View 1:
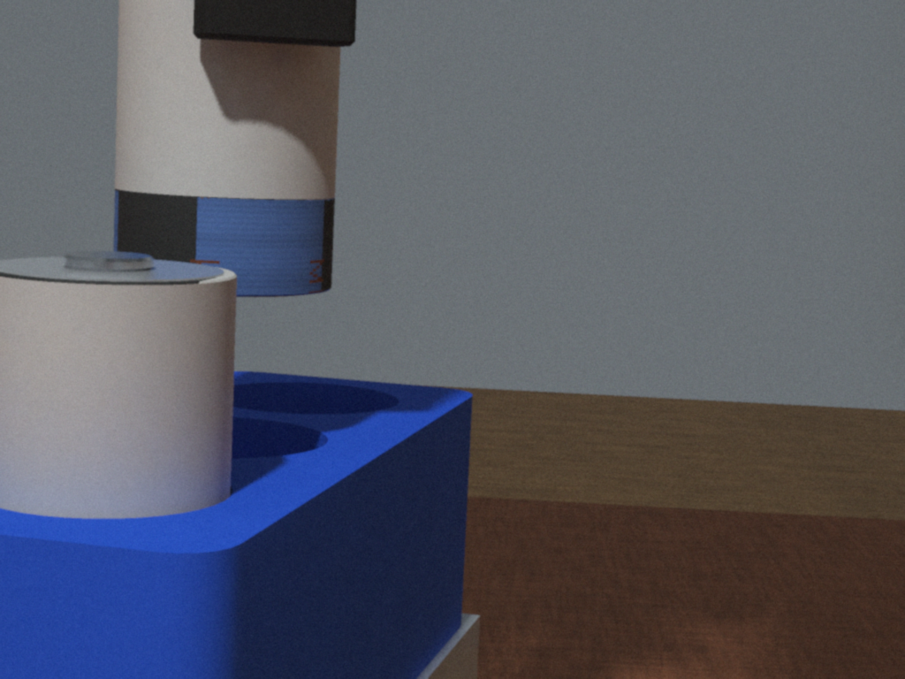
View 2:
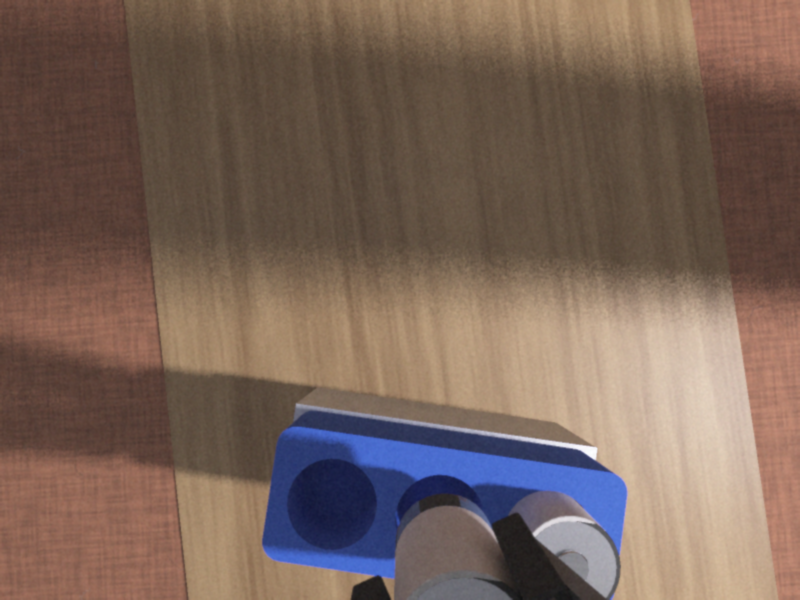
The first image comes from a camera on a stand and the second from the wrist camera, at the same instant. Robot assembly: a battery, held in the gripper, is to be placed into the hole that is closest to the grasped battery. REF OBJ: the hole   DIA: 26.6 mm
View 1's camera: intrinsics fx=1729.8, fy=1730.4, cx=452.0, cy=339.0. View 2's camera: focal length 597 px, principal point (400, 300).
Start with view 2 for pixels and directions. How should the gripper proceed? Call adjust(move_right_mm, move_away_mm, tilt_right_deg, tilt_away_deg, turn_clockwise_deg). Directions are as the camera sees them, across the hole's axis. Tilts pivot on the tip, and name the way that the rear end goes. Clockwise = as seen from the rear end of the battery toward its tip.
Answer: adjust(0.0, 0.0, 0, 0, 0)
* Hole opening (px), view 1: (218, 436)
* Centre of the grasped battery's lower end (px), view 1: (222, 286)
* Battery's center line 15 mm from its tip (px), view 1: (226, 160)
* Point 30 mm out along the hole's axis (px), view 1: (226, 188)
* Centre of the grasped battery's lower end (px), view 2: (444, 542)
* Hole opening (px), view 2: (440, 520)
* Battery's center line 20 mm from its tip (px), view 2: (450, 574)
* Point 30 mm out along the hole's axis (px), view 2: (448, 560)
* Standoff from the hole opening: 18.3 mm
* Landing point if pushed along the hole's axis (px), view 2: (440, 520)
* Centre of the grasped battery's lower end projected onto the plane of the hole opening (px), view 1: (218, 436)

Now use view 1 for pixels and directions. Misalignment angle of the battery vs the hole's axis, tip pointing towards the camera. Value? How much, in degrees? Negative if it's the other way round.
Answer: 0
